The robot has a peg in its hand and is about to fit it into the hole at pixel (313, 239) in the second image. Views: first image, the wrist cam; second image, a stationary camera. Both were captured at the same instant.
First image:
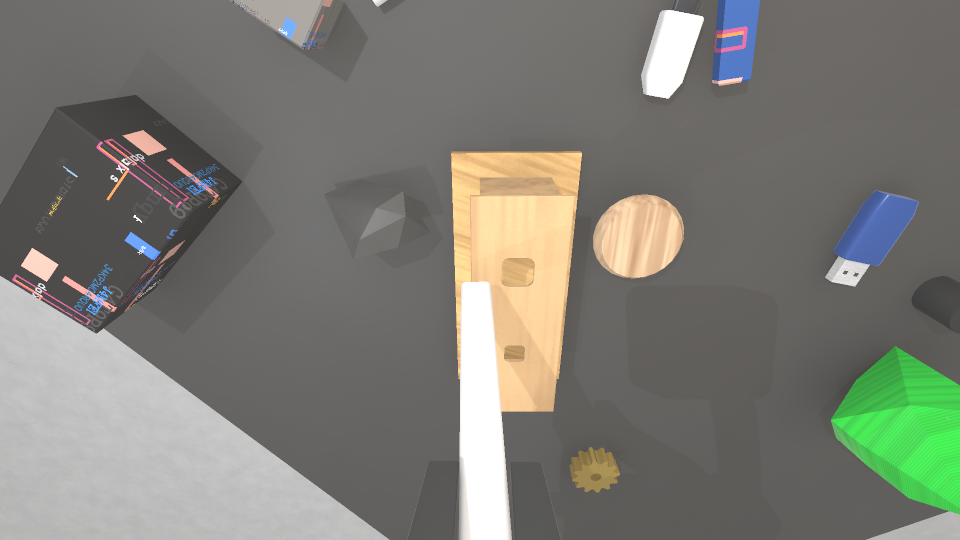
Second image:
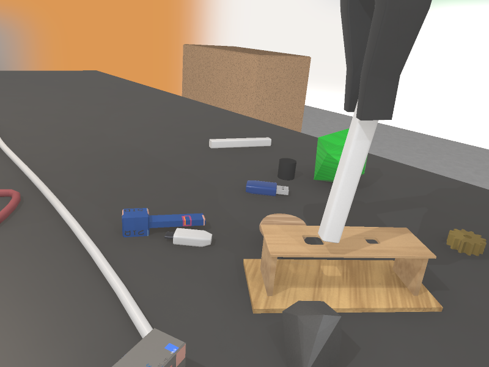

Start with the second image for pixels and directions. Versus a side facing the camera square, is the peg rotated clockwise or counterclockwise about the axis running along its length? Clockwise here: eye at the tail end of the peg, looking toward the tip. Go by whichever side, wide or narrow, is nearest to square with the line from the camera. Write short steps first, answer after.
Across its tip, its midline runs from (320, 237) to (336, 239)
Square to the camera, that would run from (320, 235) to (336, 240)
So it's rolled about 25° counterclockwise
Answer: Counterclockwise
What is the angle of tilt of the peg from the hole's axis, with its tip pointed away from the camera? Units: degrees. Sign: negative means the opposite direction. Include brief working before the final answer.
Tip at (328, 238)
50 mm back along its center line: (354, 154)
If it were straight, that would be at (343, 153)
The difference has a component of 1.9 px away from the camera
At about 0.5 px/mm, that's 1.9 / 0.5 = 3.8 mm
Its tail end leans asin(3.8 / 50) = 4° that way, so its tip points towards the camera
Answer: -4
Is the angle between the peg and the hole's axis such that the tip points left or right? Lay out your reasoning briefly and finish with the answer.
Tip at (328, 238)
50 mm back along its center line: (354, 154)
If it were straight, that would be at (343, 153)
The difference has a component of 11.3 px right
At about 1.96 px/mm, that's 11.3 / 1.96 = 5.8 mm
Its tail end leans asin(5.8 / 50) = 7° that way, so its tip points left
Answer: Left
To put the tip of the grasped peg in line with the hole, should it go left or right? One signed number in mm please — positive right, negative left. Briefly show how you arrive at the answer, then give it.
Tip at (328, 238), hole at (313, 239)
Gap along the axis ≈ 9.7 mm
Pushed straight in, it lands at (325, 253)
Its miss has a component of 14.3 px right
Scale that way ≈ 1.72 px/mm
Offset = 14.3 / 1.72 = 8.3 mm
Answer: -8.3
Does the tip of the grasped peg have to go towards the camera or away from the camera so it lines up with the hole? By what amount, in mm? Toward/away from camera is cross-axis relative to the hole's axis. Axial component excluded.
Away, 13.6 mm
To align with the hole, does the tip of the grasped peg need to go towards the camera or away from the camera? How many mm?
Away, 13.6 mm
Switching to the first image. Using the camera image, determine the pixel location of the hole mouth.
(517, 273)
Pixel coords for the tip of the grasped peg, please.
(475, 292)
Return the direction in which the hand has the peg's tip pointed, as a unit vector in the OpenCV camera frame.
[-0.03, -0.58, 0.82]
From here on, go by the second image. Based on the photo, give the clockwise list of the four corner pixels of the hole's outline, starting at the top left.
(301, 234), (320, 234), (325, 244), (306, 244)
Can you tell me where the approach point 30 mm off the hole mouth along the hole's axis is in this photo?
(320, 194)
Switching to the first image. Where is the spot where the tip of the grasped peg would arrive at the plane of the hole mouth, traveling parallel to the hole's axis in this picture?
(476, 279)
